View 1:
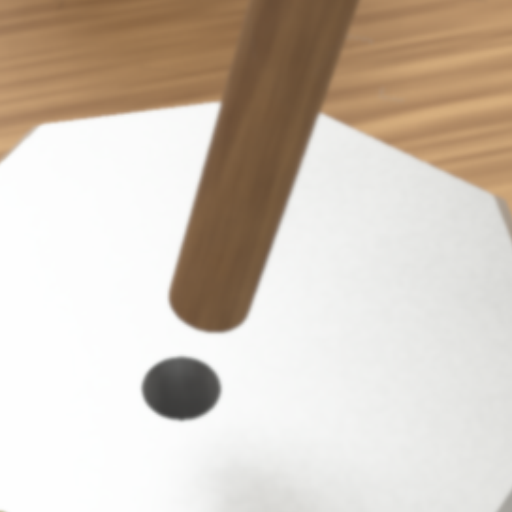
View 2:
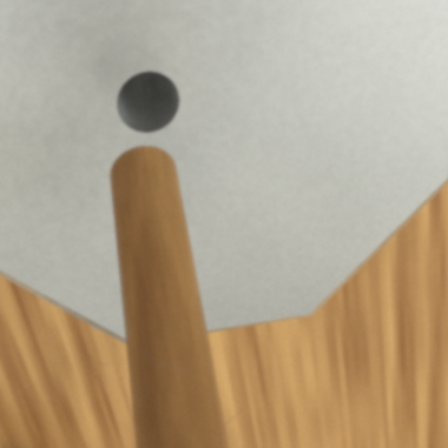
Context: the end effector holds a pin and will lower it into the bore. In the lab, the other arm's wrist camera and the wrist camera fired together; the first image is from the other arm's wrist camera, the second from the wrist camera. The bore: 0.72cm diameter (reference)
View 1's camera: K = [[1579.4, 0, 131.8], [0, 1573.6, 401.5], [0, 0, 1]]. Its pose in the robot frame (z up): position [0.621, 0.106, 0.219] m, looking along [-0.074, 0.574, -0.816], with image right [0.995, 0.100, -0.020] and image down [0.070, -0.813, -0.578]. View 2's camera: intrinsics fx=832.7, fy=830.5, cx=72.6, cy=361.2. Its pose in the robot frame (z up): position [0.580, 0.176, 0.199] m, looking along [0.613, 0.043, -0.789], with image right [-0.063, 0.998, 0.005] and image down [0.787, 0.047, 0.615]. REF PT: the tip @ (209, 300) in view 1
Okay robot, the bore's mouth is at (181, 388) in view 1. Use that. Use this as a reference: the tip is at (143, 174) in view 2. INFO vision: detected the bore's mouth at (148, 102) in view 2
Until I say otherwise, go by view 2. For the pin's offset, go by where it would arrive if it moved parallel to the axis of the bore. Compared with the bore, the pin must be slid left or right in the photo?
Right
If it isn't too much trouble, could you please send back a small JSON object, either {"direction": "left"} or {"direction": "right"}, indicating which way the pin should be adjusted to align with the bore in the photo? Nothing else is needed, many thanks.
{"direction": "right"}
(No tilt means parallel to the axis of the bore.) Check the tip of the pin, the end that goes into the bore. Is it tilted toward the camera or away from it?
Toward the camera
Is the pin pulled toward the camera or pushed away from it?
pushed
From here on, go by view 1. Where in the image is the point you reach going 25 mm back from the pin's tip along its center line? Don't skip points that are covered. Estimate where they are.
(283, 65)
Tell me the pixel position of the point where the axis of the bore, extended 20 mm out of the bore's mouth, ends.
(182, 237)
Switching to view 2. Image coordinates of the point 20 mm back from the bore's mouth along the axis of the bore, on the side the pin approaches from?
(164, 180)
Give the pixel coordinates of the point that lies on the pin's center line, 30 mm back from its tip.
(175, 401)
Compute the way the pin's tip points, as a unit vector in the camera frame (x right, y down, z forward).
[-0.03, -0.75, 0.66]
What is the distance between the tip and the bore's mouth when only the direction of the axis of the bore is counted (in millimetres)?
14.1 mm
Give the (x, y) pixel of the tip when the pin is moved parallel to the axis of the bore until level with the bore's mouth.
(134, 121)
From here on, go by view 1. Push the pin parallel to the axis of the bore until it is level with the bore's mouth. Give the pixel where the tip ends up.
(205, 402)
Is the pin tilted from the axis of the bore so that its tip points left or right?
left
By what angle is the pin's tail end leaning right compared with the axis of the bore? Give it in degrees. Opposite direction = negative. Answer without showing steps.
10.4
